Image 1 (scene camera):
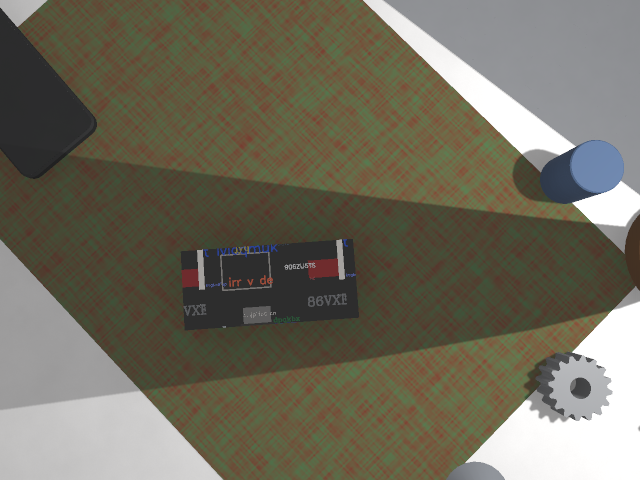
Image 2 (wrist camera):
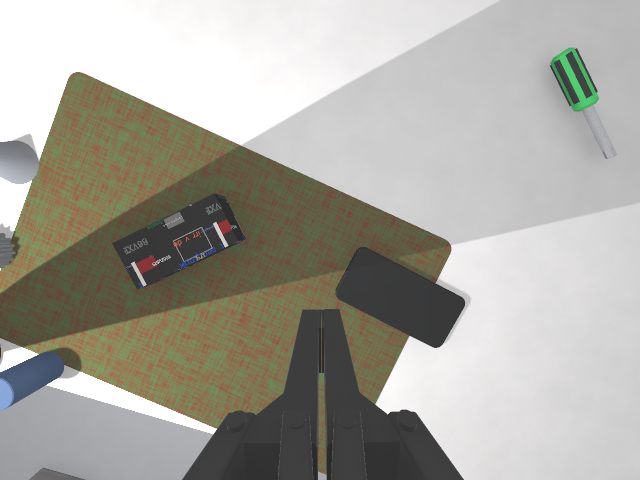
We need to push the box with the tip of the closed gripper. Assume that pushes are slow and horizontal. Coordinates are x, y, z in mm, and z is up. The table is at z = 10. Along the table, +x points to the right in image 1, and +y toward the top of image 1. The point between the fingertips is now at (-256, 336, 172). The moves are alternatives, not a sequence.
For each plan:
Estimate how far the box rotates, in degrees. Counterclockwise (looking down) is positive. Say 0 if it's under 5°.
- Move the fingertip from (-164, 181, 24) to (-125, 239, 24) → -24
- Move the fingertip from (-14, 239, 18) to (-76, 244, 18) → 0
